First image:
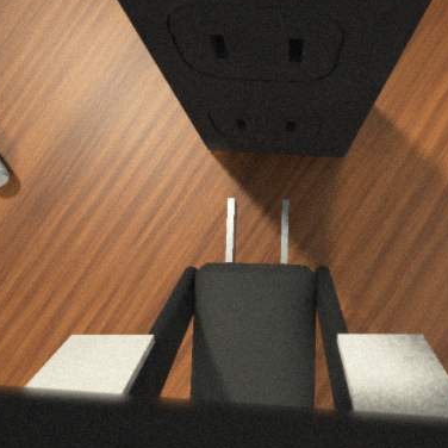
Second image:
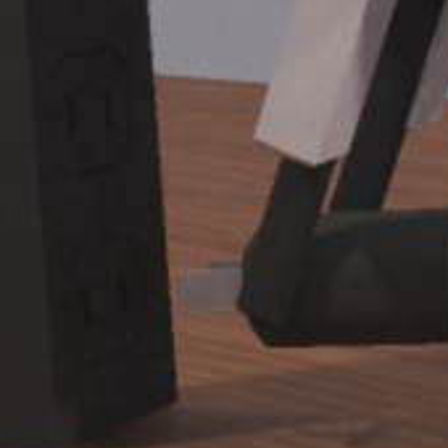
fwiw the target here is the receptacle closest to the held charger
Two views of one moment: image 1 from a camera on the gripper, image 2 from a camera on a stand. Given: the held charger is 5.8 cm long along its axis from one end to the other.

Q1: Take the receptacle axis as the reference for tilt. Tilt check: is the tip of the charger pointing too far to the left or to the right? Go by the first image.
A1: left

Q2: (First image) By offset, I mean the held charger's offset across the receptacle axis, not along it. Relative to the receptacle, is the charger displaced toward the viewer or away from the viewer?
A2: Toward the viewer

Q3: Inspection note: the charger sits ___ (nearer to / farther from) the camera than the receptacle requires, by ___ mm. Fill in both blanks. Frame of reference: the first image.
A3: Nearer to, 3 mm

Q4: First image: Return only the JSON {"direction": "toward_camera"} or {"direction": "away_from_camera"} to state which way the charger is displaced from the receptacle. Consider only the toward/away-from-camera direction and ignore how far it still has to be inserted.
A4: {"direction": "toward_camera"}

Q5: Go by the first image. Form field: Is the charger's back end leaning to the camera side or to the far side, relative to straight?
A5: The back end leans 2° to the camera side.
